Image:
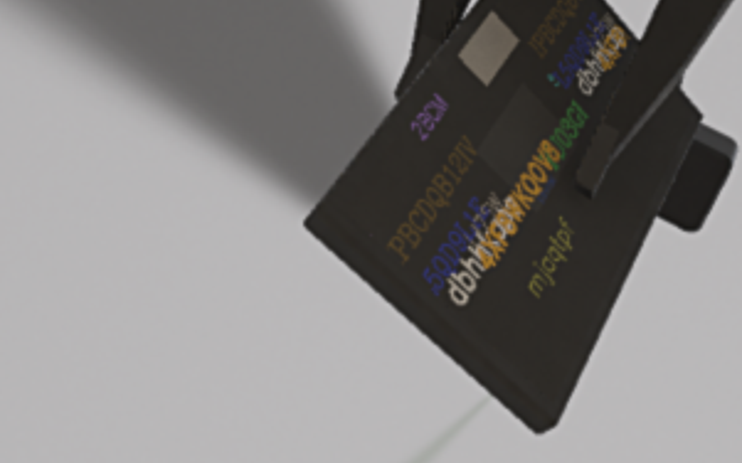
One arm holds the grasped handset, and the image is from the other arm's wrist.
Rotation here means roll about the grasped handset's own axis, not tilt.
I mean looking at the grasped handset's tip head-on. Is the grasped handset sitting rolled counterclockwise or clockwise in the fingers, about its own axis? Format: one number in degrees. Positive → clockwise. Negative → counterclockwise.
25
